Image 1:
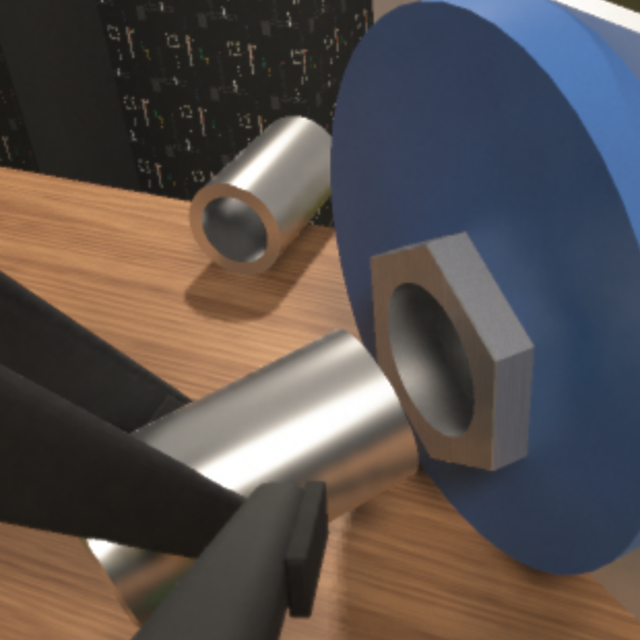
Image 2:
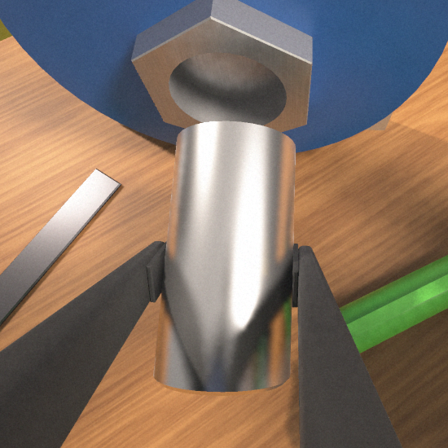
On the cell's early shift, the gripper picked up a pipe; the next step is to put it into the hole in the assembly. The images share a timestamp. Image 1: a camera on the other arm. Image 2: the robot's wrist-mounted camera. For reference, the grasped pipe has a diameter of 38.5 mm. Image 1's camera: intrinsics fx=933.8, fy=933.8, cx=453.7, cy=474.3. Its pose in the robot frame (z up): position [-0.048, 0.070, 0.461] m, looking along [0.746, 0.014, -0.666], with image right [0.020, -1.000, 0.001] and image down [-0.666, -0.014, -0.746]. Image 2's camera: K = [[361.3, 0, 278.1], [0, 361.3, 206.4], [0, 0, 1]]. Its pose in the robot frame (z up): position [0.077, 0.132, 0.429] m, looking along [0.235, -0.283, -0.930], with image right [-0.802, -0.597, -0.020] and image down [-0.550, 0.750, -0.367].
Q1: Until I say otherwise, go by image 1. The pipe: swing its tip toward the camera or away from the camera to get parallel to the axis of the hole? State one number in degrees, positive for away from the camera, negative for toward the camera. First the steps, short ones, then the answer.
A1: If it were straight, the pipe would be seen about 69° from end-on
It's seen about 75° from end-on
Its tail end leans 75 - 69 = 6° away from the camera, so its tip points toward the camera
So: 6
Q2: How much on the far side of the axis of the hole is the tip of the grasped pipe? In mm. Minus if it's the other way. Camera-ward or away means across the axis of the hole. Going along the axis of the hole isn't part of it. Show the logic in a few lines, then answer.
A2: Image 1: tip at [373, 403], hole at [428, 361]
Image 2: tip at [237, 147], hole at [228, 96]
Let g be the gap along the axis, d the offset away from image 1's camera, and s the offset downward in image 1
s ≈ 4.6 mm
In image 1 it looks 15.6 mm out along the axis: 0.9 g + 0.43 d = 15.6
In image 2 it looks 4.5 mm across the axis (right is positive): -0.61 d + 0.79 s = 4.5
Solving: g = 18.0 mm, d = -1.4 mm
So: -1.4
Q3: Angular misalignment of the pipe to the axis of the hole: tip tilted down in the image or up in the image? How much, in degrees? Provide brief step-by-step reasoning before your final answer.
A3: Tip at [373, 403]
50 mm back along its center line: [180, 507]
If it were straight, that would be at [170, 481]
The difference has a component of 28.4 px down in the image
At about 4.63 px/mm, that's 28.4 / 4.63 = 6.1 mm
Its tail end leans asin(6.1 / 50) = 7° that way, so its tip points up in the image
So: up, 7 degrees
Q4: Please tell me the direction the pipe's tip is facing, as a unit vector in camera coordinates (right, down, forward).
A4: [0.82, -0.48, 0.30]
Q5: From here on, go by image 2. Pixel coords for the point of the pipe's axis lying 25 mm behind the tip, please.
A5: [232, 222]
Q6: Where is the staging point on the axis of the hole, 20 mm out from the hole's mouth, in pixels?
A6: [223, 147]
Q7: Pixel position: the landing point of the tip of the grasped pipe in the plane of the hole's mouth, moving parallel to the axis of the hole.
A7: [241, 102]
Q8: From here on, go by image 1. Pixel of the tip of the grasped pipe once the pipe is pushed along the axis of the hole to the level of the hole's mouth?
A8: [437, 378]
